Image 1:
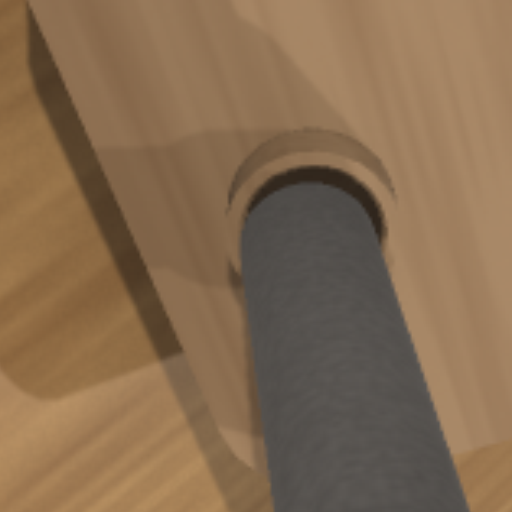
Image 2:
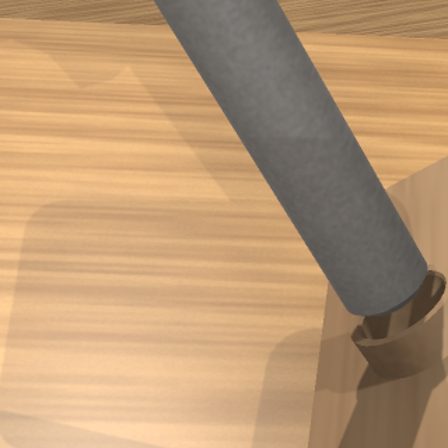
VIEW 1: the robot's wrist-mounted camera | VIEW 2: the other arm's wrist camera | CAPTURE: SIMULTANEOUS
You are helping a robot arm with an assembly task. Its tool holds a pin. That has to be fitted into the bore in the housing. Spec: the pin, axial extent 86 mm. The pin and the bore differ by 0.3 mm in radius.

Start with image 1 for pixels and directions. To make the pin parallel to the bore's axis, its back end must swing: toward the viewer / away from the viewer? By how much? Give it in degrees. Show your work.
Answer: If it were straight, the pin would be seen about 24° from end-on
It's seen about 27° from end-on
Its back end leans 27 - 24 = 3° away from the viewer, so its tip points toward the viewer
So: 3 deg toward
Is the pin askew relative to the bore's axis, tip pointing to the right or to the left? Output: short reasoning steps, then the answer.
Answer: Tip at (305, 238)
30 mm back along its center line: (346, 410)
If it were straight, that would be at (311, 401)
The difference has a component of 34.4 px to the right
At about 13.1 px/mm, that's 34.4 / 13.1 = 2.6 mm
Its back end leans asin(2.6 / 30) = 5° that way, so its tip points to the left
So: Left
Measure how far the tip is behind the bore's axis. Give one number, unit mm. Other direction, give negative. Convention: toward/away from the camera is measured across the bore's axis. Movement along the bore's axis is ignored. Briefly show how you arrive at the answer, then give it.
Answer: Image 1: tip at (305, 238), bore at (313, 235)
Image 2: tip at (391, 294), bore at (401, 304)
Let g be the gap along the axis, d the offset away from image 1's camera, and s the offset to the right in image 1
s ≈ -0.8 mm
In image 1 it looks 0.3 mm out along the axis: 0.41 g + 0.91 d + 0.01 s = 0.3
In image 2 it looks 2.0 mm out along the axis: 0.9 g - 0.37 d - 0.25 s = 2.0
Solving: g = 1.8 mm, d = -0.5 mm
So: -0.5
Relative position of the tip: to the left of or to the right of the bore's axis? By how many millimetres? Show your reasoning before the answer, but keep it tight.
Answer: Tip at (305, 238), bore at (313, 235)
Gap along the axis ≈ 1.8 mm
Pushed straight in, it lands at (305, 230)
Its miss has a component of 7.7 px to the left
Scale that way ≈ 10.25 px/mm
Offset = 7.7 / 10.25 = 0.8 mm
So: 0.8 mm left
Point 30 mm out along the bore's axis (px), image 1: (320, 394)
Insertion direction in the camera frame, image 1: [-0.04, -0.56, 0.83]
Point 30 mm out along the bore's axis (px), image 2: (285, 135)
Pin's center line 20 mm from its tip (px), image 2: (324, 182)
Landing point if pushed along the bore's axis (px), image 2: (397, 303)
